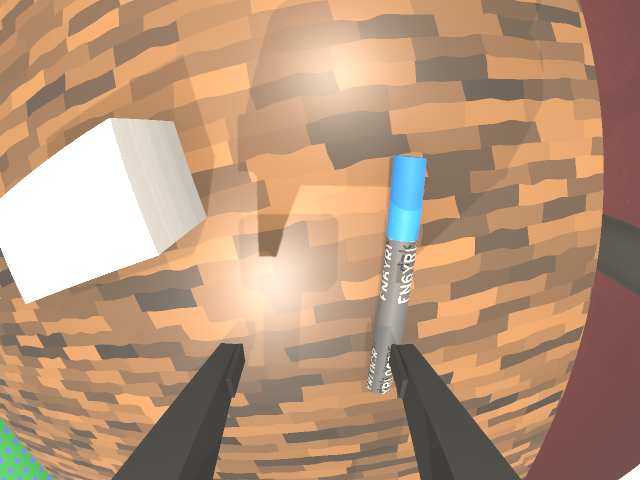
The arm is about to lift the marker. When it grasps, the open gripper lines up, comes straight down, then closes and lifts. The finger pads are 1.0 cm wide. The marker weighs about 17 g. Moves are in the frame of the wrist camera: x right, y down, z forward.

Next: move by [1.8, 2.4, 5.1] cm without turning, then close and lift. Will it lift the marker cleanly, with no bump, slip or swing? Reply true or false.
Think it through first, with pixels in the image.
Open fingertips: [296, 361] and [399, 359]
Their height above the table: 1.3 cm
Way in: clear.
The fingers overlap it by 0.3 cm from their tips.
They only catch its edge, so the first finger pushes it aside.
Answer: false

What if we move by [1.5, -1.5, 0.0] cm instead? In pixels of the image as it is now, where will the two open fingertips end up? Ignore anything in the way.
[279, 317] and [426, 315]

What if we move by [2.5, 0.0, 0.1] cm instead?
[304, 353] and [444, 348]

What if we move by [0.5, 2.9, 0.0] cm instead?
[259, 413] and [396, 411]
